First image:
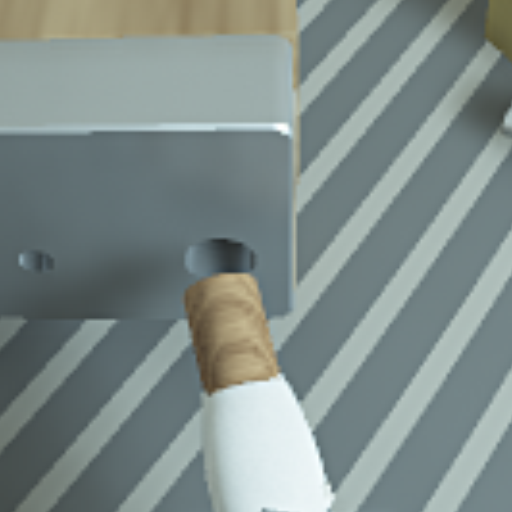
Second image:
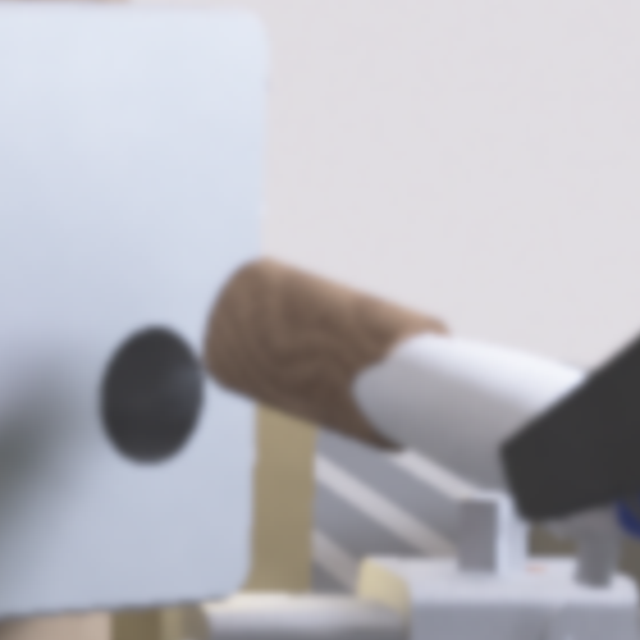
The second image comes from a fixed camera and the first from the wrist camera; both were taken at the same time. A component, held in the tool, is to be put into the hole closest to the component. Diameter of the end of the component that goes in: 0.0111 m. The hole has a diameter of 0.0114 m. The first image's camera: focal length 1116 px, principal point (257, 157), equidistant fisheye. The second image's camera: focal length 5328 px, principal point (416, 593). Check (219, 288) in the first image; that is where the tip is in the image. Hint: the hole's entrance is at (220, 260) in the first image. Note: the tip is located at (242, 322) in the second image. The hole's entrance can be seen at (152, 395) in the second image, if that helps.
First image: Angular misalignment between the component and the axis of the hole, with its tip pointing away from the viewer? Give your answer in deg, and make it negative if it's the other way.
-12.4

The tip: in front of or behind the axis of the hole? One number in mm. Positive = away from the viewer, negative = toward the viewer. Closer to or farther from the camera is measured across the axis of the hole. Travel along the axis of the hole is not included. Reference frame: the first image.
-7

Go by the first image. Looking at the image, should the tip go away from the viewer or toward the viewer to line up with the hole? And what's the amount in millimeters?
away, 7 mm

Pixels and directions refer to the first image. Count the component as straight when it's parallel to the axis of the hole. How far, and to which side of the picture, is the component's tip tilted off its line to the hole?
14.0° to the left

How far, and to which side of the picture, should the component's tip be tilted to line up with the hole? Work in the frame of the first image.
14.0° to the right
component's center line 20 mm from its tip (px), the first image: (250, 416)
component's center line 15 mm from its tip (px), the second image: (398, 381)
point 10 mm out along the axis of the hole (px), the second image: (236, 407)
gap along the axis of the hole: 10 mm
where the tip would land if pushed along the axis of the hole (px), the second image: (158, 312)
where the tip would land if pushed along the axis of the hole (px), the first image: (220, 234)
